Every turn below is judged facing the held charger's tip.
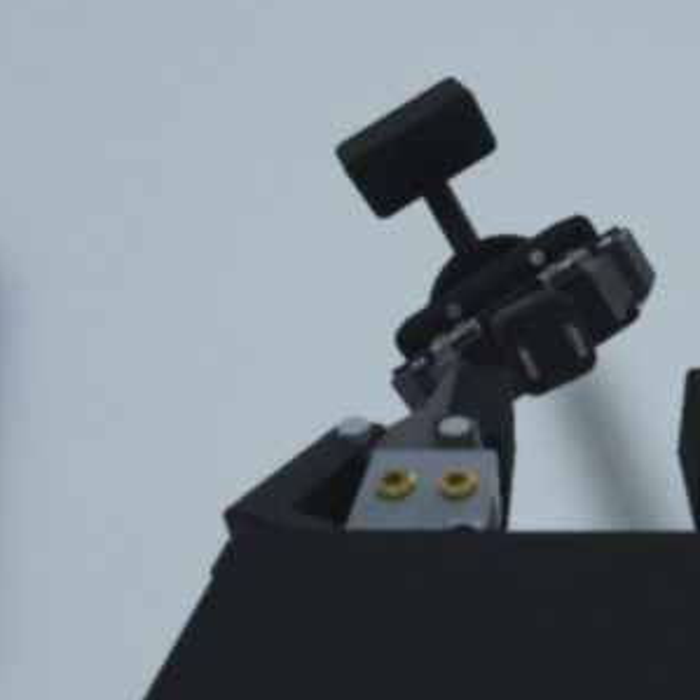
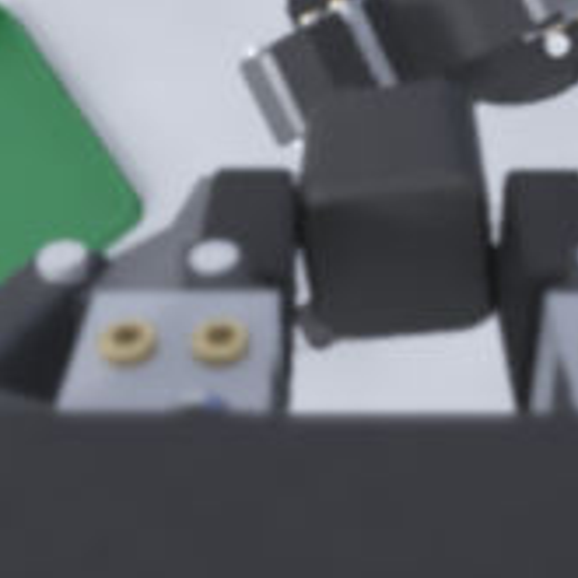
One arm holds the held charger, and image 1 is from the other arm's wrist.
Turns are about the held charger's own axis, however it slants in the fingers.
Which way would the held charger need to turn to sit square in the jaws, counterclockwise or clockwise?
counterclockwise
